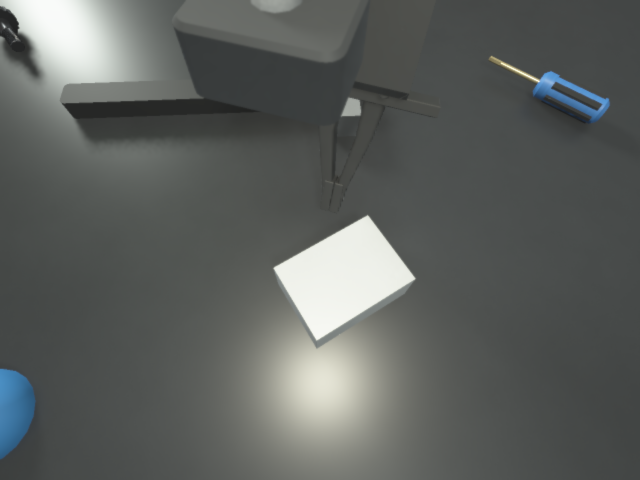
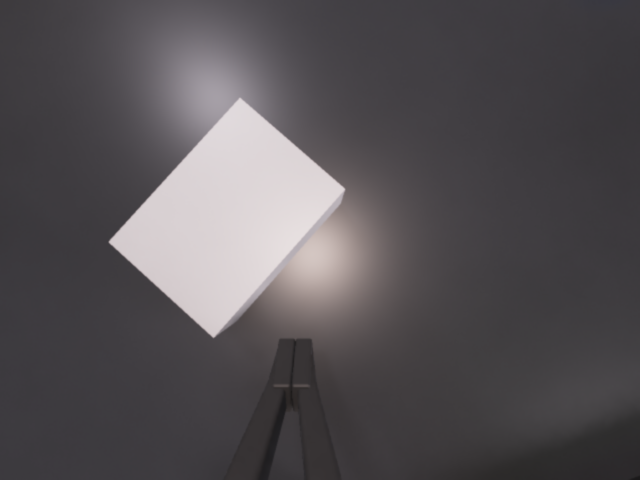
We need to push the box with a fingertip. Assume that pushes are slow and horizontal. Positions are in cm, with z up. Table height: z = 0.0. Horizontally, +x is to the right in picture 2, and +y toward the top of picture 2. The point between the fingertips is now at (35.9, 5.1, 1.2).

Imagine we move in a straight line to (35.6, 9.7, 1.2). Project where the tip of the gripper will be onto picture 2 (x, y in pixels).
(288, 227)

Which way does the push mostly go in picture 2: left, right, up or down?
up

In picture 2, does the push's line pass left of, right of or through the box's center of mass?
Right of it

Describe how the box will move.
It slides, and turns counterclockwise by about 25° (seen from above).

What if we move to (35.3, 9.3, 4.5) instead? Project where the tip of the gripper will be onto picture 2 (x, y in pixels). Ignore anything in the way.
(264, 231)

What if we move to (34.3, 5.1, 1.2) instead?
(253, 350)

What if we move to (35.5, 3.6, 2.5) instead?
(280, 407)
